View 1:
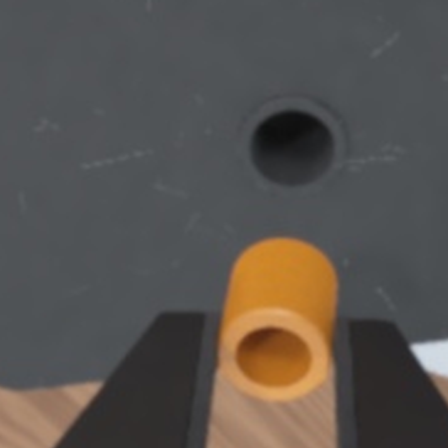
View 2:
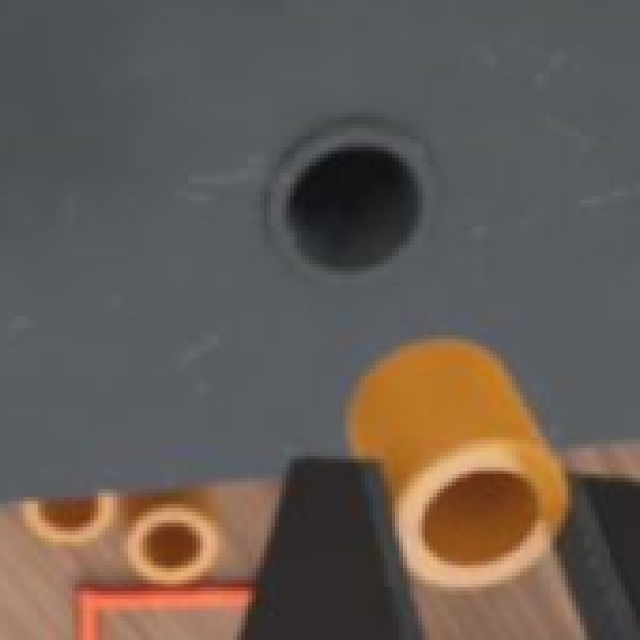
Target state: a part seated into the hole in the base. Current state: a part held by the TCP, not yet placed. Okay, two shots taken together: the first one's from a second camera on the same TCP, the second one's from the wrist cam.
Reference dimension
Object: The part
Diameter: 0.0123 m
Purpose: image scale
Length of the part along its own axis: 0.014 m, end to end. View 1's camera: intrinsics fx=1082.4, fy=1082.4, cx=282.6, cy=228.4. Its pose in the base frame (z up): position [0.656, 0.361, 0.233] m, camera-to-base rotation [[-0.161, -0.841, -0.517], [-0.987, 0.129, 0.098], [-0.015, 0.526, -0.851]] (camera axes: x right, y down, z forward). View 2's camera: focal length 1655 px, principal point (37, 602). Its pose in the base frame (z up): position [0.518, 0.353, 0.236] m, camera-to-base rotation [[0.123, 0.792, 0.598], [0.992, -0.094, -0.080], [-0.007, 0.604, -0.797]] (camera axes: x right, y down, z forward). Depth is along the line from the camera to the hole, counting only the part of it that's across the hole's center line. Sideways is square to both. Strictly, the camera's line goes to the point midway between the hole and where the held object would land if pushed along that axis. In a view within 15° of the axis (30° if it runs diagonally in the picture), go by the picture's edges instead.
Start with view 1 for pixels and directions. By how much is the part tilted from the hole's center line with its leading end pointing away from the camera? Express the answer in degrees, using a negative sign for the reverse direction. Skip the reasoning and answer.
0

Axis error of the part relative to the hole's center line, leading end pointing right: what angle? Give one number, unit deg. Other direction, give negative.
4

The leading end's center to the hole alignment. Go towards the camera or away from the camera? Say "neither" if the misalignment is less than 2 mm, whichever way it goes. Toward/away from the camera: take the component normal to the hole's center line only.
neither
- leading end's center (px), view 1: (284, 283)
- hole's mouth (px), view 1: (292, 148)
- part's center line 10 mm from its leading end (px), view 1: (276, 334)
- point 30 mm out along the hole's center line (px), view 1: (290, 262)
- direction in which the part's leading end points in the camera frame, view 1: [0.08, -0.52, 0.85]
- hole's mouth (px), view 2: (353, 209)
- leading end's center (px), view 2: (429, 412)
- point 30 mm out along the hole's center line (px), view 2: (409, 370)
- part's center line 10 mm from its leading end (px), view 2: (464, 485)
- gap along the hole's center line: 0.0353 m
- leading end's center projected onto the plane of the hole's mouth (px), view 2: (359, 216)
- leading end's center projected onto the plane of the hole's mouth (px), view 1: (287, 145)
